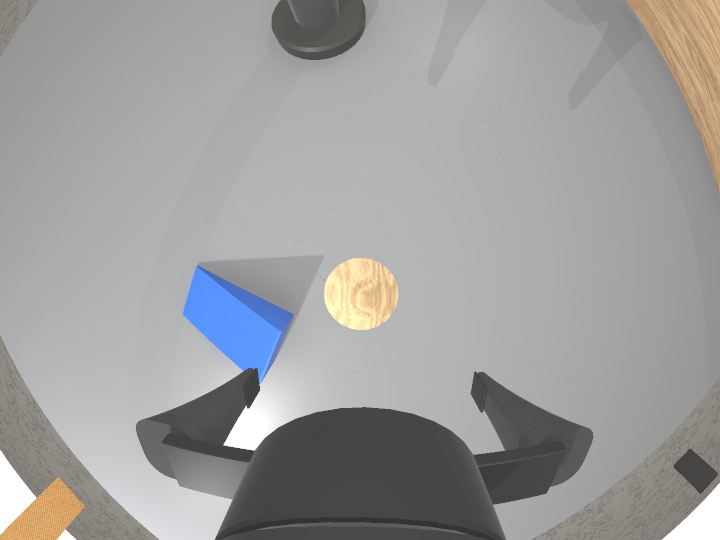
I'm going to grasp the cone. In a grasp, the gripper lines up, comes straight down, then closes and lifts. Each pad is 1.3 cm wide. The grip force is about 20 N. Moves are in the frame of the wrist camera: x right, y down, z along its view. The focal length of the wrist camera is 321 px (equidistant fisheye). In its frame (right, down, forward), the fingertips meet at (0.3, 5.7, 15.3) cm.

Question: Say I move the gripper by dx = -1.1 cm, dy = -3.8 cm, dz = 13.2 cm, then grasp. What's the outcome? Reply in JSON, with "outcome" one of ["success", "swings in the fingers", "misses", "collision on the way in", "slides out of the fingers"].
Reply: {"outcome": "slides out of the fingers"}

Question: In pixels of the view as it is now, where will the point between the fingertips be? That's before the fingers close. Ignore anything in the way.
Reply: (350, 291)

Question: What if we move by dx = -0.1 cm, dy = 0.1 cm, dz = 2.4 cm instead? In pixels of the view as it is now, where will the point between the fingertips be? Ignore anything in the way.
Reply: (362, 371)

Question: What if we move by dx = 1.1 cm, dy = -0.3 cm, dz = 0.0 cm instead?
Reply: (386, 379)

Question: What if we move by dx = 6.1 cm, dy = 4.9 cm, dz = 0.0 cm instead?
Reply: (472, 457)
